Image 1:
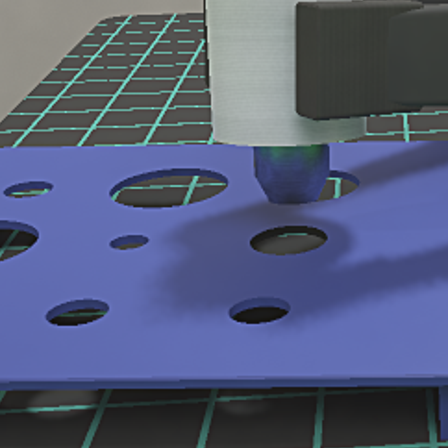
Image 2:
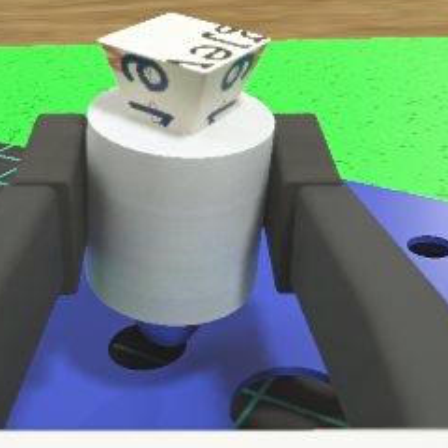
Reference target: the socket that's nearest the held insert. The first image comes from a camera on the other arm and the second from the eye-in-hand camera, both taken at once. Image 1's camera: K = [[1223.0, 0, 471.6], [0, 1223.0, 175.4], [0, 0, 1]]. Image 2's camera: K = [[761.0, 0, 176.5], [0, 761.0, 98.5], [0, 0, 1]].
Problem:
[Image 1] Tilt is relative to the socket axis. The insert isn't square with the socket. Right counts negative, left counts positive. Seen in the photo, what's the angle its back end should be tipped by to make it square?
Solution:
2°
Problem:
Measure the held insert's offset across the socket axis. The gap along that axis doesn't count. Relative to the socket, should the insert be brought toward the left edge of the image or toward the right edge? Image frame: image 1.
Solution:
It should be brought toward the left edge.
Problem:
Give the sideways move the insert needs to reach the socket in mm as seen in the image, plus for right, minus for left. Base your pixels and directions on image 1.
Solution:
-2 mm
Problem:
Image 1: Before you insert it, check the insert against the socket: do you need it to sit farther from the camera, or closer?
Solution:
Closer
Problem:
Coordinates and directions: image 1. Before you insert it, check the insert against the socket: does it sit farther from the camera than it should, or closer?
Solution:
Farther
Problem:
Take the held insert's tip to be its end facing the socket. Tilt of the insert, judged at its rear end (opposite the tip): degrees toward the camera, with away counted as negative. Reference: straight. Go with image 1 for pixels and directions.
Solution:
-9°
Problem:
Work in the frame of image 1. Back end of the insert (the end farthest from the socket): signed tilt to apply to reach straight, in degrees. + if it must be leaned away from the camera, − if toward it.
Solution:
-9°
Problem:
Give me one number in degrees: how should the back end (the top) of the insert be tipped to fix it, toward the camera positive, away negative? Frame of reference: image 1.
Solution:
+9°
